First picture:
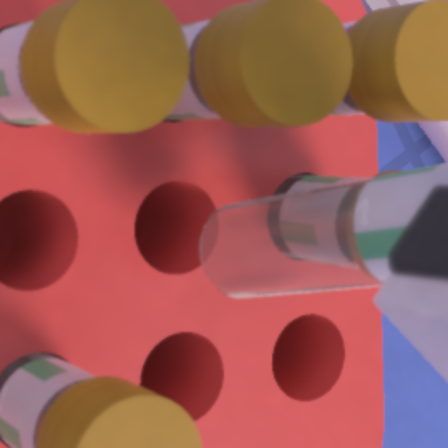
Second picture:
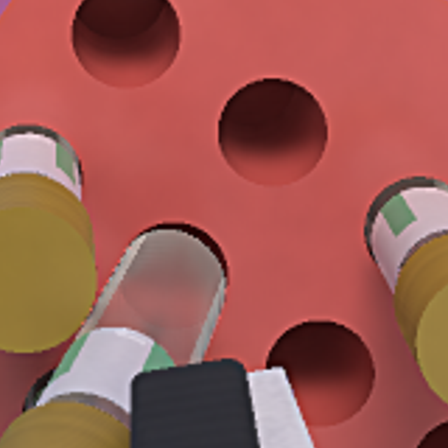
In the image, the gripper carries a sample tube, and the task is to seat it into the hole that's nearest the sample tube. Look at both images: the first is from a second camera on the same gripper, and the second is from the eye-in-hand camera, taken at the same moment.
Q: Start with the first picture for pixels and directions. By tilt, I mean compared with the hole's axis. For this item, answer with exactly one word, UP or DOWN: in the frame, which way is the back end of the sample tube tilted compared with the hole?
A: UP

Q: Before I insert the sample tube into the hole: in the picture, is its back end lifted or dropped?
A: Lifted

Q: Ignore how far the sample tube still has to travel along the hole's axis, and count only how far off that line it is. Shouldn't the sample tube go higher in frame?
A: Yes

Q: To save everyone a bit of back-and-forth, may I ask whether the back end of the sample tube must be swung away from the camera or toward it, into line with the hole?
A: Toward

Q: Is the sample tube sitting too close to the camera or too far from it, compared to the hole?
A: Too far

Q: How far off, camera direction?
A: 2.8 mm too far from the camera.
